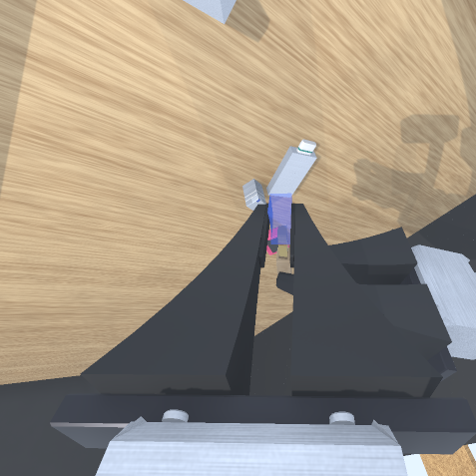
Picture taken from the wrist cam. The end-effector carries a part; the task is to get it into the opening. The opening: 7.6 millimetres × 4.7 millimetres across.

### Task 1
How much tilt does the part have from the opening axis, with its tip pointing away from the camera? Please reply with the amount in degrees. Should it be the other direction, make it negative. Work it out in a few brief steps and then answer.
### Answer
If it were straight, the part would be seen about 41° from end-on
It's seen about 42° from end-on
Its back end leans 42 - 41 = 1° away from the camera, so its tip points toward the camera
Answer: -1

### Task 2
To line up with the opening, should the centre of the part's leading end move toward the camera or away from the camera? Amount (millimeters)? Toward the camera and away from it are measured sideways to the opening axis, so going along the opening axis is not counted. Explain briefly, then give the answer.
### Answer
Tip at (283,252), opening at (283,254)
Gap along the axis ≈ 1.6 mm
Pushed straight in, it lands at (283,254)
Its miss has a component of 0.2 px toward the camera
Scale that way ≈ 1.45 px/mm
Offset = 0.2 / 1.45 = 0.1 mm
Answer: away, 0.1 mm

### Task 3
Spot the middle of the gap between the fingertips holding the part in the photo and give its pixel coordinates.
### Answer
(281,208)

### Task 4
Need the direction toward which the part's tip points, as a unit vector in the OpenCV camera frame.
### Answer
[0.03, 0.81, 0.59]

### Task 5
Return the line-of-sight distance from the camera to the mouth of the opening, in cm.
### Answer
15.0 cm

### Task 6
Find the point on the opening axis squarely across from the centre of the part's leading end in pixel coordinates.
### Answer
(283,251)
